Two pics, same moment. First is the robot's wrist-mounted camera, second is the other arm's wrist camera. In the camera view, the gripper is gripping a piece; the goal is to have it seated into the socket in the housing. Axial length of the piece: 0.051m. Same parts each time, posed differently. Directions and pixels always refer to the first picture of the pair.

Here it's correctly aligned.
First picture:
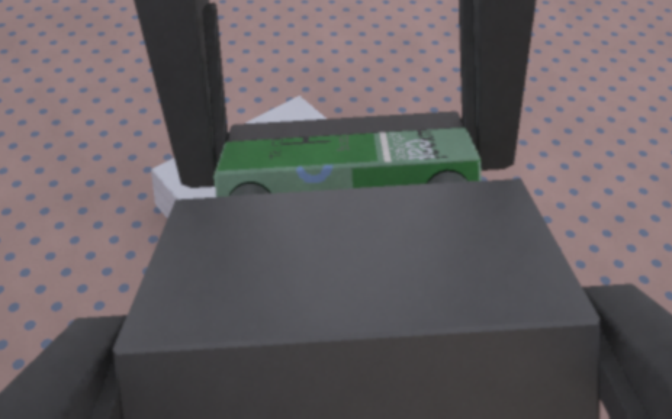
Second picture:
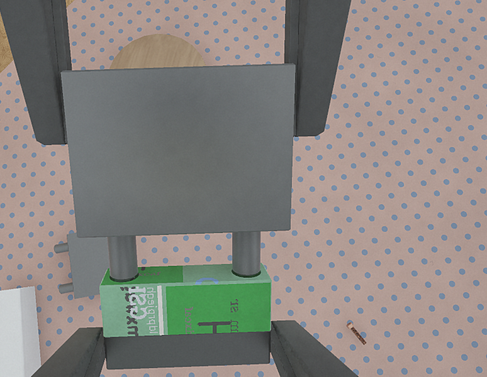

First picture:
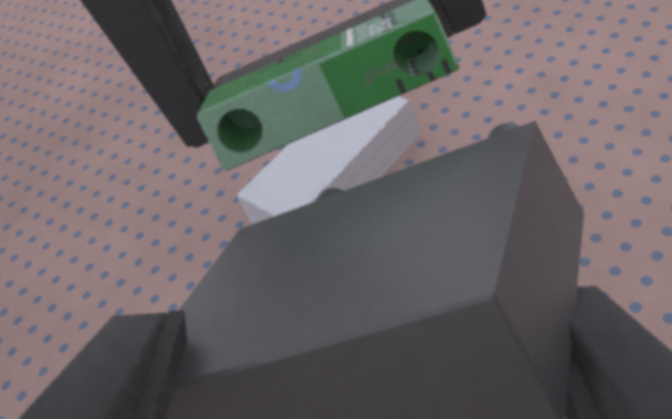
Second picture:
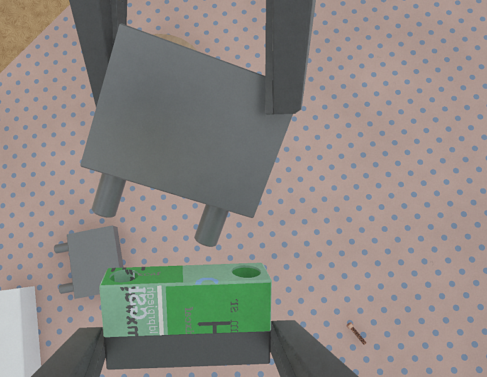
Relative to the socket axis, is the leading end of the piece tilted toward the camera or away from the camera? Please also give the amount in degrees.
7° toward
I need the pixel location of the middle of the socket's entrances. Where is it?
[327, 92]
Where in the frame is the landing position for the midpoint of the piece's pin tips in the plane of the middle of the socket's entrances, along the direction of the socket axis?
[416, 160]
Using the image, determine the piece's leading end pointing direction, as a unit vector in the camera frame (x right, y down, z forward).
[0.30, -0.29, 0.91]
